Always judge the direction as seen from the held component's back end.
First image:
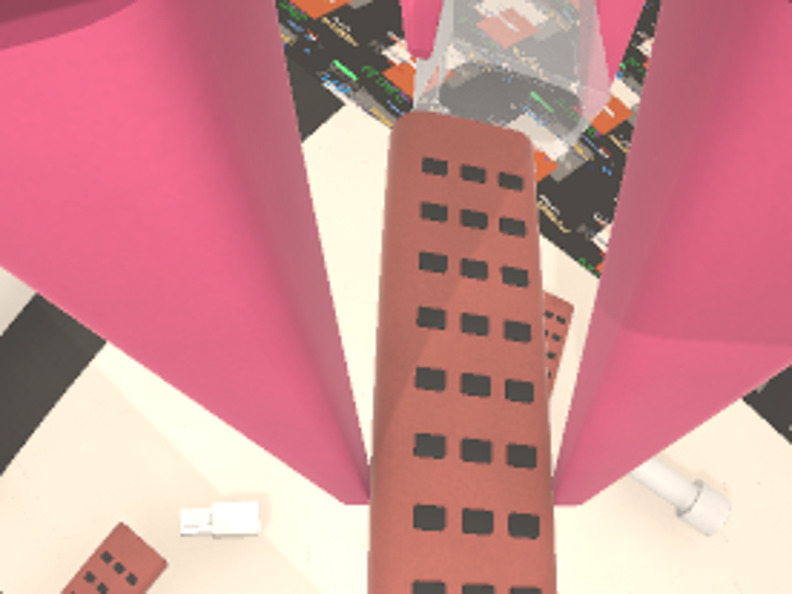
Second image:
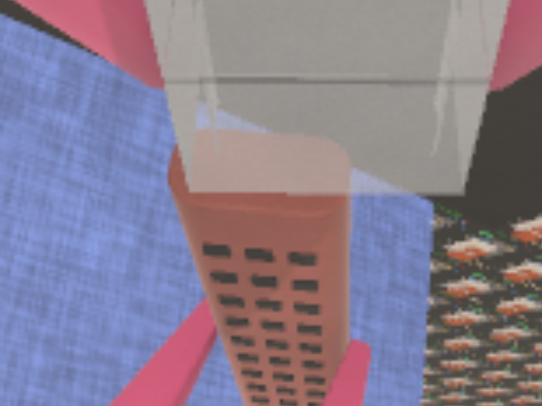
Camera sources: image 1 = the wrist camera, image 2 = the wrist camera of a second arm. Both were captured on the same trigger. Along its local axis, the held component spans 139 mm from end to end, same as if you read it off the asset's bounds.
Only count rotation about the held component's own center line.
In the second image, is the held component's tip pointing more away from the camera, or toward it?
Toward
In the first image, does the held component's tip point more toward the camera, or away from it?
Away
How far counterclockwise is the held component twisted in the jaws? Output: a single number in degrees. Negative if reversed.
-16.7
